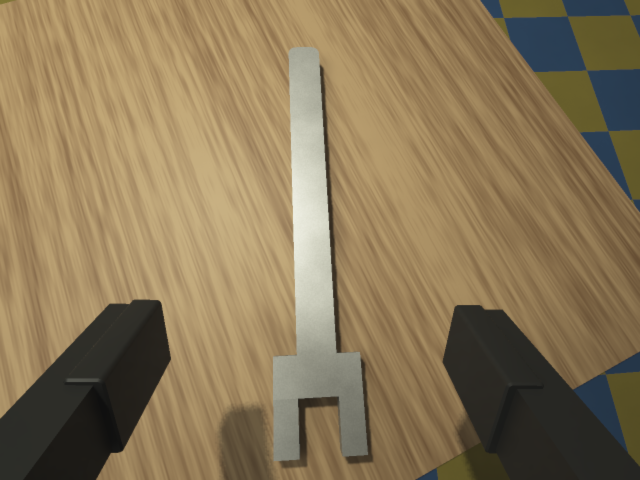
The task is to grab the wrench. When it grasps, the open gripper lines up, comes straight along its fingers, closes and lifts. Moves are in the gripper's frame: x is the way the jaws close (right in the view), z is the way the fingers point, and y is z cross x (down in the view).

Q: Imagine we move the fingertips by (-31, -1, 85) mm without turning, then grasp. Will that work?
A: Yes.

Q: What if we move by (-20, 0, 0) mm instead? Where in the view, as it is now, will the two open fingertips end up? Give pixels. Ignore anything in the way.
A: (103, 330) and (387, 334)

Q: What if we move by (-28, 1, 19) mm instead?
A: (110, 299) and (356, 303)

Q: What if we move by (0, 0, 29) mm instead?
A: (195, 284) and (421, 288)
